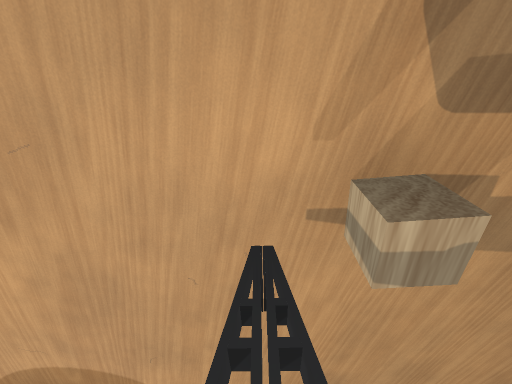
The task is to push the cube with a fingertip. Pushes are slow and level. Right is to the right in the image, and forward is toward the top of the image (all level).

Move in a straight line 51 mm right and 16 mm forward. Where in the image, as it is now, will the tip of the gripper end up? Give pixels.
(412, 217)

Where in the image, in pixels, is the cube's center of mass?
(400, 228)

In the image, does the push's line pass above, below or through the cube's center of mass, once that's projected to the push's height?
Above it

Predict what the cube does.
It slides, and turns clockwise by about 30° (seen from above).

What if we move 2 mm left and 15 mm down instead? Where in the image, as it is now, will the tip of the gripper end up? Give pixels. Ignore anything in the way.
(257, 226)

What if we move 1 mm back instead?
(262, 254)

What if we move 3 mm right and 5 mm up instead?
(270, 262)
